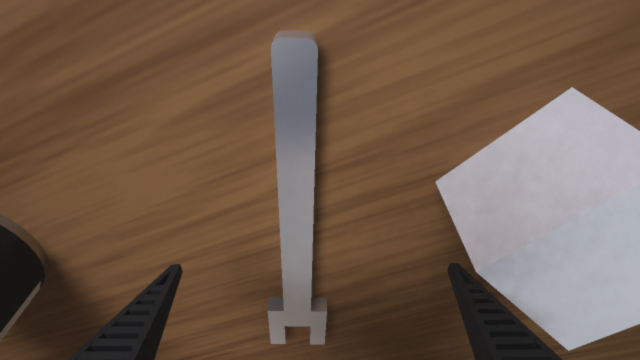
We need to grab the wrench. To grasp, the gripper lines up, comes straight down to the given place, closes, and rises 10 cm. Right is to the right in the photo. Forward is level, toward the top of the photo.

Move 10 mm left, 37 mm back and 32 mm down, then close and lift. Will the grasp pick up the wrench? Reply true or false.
false

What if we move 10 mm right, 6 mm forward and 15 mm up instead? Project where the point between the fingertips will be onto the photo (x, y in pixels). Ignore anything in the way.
(345, 291)
